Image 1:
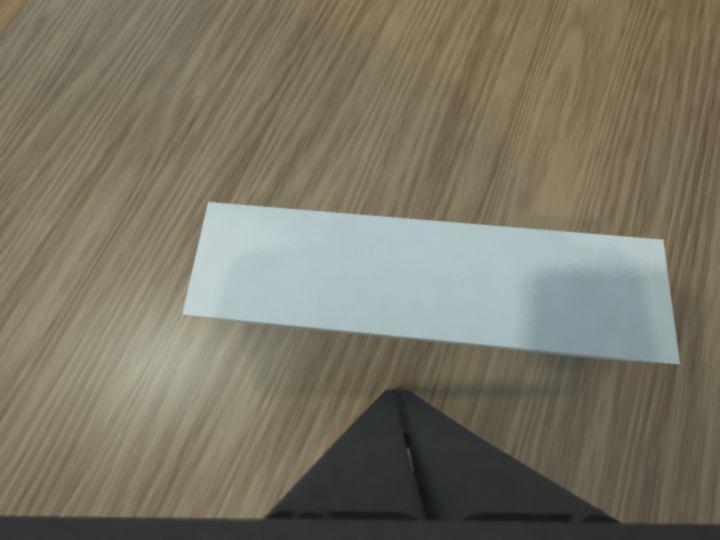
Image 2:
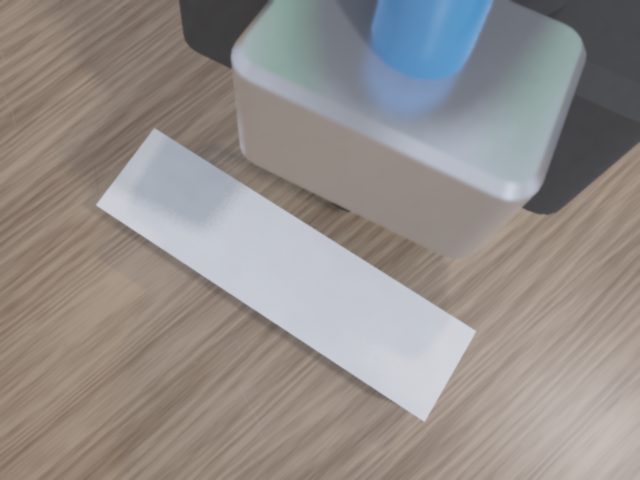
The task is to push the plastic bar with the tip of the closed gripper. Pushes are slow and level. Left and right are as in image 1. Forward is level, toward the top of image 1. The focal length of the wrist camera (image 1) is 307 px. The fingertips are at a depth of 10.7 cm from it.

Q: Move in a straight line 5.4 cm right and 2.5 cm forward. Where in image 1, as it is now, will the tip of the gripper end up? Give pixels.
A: (543, 322)

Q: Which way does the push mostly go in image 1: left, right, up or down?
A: right

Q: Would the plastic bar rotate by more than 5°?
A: Yes.

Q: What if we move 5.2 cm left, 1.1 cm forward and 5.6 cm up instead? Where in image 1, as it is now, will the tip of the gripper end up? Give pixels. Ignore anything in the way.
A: (139, 377)
